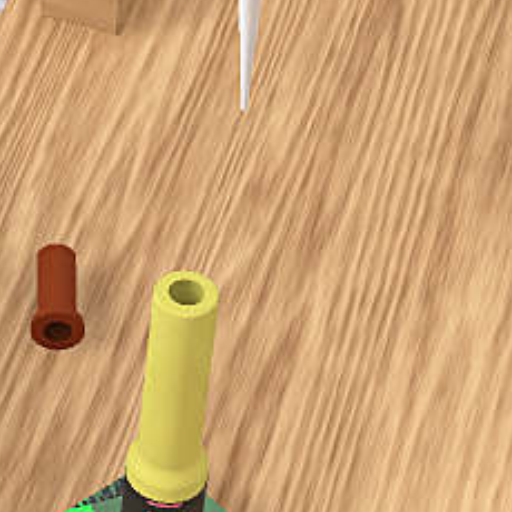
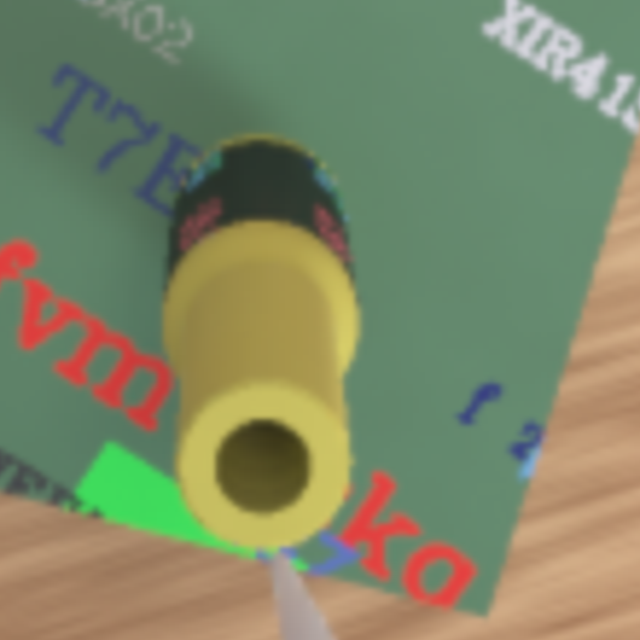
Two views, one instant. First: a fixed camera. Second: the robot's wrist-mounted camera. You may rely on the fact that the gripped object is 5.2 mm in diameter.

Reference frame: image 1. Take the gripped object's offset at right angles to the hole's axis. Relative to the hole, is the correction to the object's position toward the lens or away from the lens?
Away from the lens
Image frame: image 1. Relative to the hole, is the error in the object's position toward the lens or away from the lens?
Toward the lens
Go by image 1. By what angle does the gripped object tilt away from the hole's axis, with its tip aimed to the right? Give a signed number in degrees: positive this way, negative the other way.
3
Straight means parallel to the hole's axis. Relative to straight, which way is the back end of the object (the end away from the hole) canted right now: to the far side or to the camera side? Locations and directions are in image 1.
Camera side
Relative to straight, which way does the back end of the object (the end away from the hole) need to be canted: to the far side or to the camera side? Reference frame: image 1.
Far side
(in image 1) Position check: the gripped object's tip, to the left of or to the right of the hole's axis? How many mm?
Right, 6.2 mm
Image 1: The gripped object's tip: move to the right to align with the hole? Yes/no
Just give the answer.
No
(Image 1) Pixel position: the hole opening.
(186, 292)
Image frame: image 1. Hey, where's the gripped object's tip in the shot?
(244, 108)
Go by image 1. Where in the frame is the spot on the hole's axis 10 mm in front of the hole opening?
(191, 253)
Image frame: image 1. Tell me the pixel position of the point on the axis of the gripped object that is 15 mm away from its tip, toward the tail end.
(247, 46)
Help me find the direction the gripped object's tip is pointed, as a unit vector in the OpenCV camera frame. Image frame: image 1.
[0.09, 0.70, 0.70]
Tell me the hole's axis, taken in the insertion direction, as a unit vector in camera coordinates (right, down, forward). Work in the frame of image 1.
[0.03, 0.75, 0.66]
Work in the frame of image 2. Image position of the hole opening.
(262, 466)
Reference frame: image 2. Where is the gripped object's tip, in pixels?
(278, 560)
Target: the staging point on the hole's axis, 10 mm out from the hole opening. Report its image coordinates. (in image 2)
(263, 504)
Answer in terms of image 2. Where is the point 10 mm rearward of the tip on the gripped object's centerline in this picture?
(297, 613)
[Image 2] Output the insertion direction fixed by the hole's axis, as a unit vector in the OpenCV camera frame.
[0.06, -0.33, 0.94]
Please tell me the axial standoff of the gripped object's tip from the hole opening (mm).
50.0 mm
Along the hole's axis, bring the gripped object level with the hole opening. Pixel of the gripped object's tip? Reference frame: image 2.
(272, 360)
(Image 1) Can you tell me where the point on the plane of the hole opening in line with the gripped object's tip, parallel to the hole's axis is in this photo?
(219, 311)
